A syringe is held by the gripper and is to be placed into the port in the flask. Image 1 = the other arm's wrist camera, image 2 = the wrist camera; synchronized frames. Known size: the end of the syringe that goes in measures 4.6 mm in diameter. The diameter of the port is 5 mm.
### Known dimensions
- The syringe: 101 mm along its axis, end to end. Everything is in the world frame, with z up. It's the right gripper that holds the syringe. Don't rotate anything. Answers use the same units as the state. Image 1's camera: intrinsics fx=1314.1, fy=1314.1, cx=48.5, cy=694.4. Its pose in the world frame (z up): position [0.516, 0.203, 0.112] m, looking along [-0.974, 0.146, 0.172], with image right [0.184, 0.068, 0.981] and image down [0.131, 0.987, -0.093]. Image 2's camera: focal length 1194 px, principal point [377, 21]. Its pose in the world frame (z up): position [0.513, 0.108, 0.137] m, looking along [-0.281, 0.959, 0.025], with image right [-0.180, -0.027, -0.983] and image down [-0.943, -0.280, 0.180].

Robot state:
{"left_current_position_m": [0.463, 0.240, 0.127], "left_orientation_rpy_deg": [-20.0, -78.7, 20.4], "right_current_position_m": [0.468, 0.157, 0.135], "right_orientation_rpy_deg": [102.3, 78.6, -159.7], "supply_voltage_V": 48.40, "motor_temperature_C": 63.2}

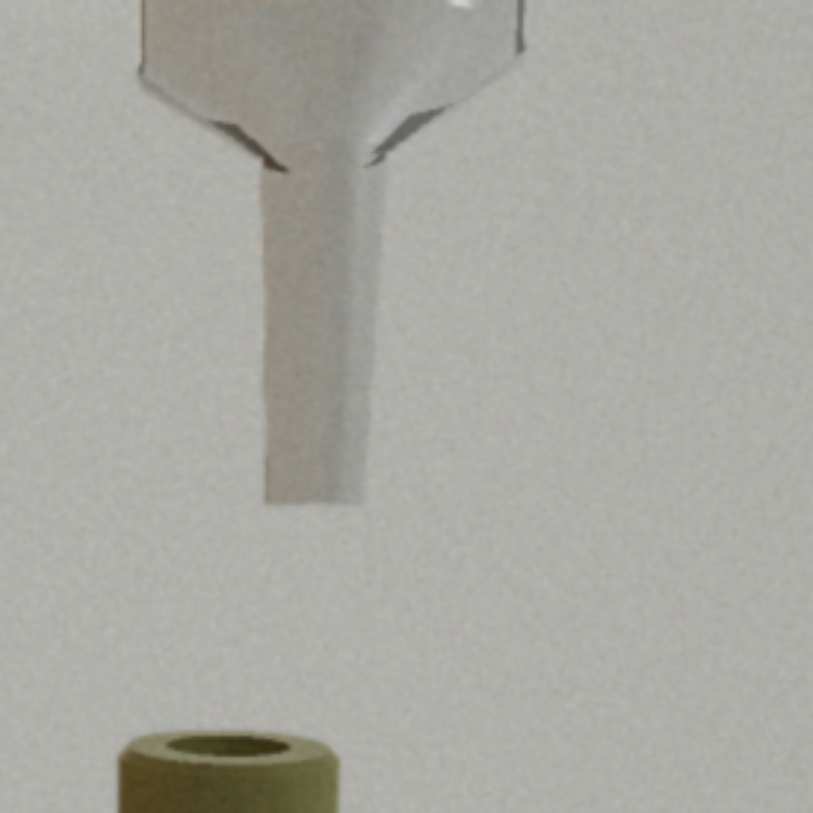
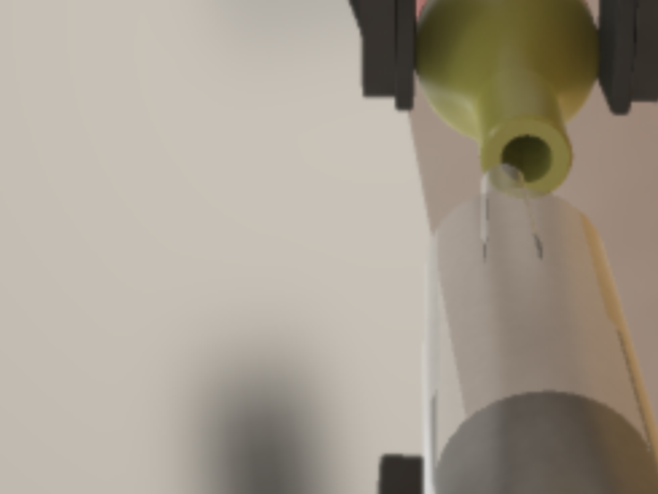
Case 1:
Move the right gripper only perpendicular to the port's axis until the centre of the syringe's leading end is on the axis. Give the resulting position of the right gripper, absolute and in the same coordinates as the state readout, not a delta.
[0.466, 0.157, 0.133]
